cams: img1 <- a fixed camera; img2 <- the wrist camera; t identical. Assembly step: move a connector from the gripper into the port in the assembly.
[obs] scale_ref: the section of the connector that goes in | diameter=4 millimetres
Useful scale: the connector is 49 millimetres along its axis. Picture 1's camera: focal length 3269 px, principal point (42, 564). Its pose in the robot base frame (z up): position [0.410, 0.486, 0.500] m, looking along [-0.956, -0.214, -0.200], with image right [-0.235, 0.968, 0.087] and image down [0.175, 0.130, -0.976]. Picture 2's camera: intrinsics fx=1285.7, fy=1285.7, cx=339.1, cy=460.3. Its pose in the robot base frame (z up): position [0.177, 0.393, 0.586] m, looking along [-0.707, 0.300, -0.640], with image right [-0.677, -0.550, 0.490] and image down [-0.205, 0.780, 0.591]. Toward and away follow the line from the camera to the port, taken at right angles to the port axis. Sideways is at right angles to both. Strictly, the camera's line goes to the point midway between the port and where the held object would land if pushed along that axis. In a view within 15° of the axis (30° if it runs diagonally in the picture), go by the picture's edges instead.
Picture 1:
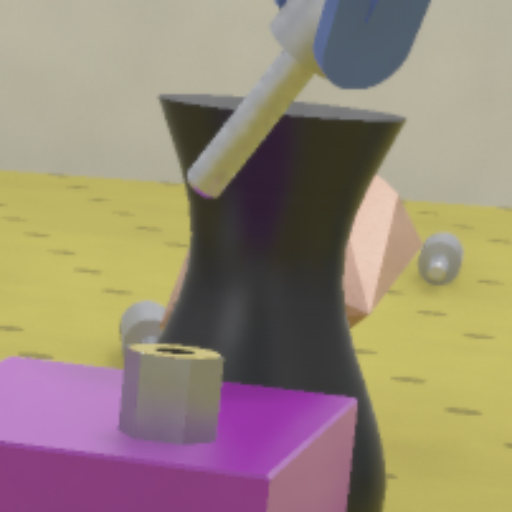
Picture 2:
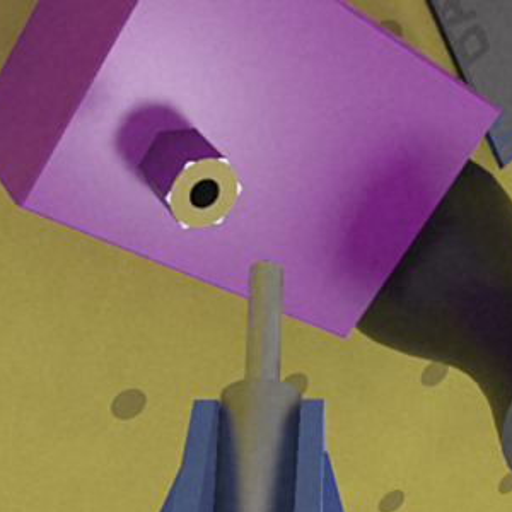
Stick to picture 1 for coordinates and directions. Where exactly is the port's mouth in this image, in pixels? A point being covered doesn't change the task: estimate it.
(174, 351)
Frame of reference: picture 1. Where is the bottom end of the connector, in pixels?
(199, 188)
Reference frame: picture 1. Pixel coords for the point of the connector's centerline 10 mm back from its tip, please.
(258, 113)
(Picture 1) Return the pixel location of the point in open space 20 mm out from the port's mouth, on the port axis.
(193, 155)
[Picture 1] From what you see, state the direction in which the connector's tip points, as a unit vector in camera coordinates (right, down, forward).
[-0.57, 0.70, 0.43]
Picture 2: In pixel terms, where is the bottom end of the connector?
(266, 267)
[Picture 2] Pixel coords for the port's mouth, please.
(204, 193)
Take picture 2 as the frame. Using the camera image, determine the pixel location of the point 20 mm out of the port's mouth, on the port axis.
(278, 273)
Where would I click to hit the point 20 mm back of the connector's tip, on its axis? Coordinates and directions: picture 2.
(260, 415)
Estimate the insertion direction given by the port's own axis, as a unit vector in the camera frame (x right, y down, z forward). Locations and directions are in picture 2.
[-0.49, -0.59, 0.64]
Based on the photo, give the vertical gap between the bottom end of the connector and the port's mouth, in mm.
17 mm
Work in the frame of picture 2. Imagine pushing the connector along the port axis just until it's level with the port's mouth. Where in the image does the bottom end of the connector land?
(205, 201)
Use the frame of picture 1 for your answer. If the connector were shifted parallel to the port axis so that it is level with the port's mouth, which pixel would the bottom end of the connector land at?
(183, 351)
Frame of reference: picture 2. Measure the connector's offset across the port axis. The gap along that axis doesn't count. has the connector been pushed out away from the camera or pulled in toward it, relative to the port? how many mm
pushed out away from the camera, 1 mm
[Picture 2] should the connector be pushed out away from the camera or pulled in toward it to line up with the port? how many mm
pulled in toward the camera, 1 mm
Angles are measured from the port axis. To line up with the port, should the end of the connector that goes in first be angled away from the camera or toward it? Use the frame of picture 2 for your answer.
away
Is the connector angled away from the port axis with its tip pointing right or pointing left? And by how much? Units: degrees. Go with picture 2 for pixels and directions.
right, 34.8°
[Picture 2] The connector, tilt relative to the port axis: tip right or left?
right
